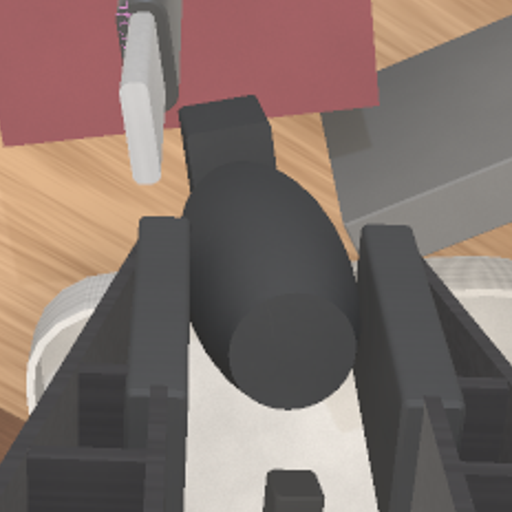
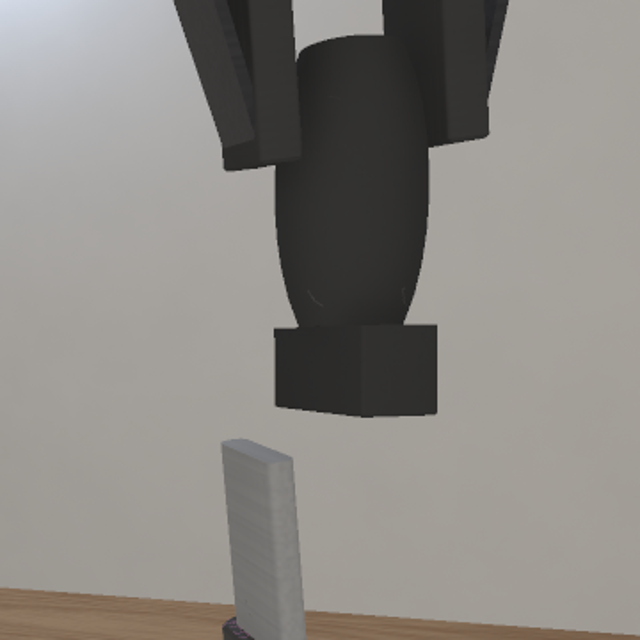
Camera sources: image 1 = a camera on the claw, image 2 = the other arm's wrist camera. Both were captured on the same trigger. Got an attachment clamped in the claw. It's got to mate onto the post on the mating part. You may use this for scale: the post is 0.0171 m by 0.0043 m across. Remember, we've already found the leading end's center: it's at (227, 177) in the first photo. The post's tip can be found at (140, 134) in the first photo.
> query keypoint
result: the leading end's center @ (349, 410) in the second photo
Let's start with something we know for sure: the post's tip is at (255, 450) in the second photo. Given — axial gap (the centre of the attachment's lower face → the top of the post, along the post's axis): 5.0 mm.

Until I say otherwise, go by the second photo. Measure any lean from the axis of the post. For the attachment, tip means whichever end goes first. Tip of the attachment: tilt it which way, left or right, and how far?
4° to the right

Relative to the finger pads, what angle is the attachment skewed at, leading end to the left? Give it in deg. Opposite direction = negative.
6

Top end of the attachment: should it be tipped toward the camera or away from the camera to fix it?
toward

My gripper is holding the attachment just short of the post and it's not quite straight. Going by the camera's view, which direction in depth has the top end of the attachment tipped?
Away from the camera

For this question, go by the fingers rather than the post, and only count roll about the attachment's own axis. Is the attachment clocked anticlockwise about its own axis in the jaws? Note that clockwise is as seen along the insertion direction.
yes

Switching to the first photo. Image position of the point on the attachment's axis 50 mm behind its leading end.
(289, 343)

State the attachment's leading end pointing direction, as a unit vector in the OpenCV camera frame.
[-0.09, -0.28, 0.96]

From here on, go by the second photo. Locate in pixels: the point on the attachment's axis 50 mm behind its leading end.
(350, 63)

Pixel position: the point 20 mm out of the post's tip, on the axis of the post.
(244, 318)

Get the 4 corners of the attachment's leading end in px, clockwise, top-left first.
(272, 406), (339, 404), (440, 415), (362, 417)

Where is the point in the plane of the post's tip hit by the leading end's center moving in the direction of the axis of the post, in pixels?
(352, 444)

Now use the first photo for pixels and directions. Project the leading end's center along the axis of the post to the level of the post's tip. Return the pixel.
(227, 161)
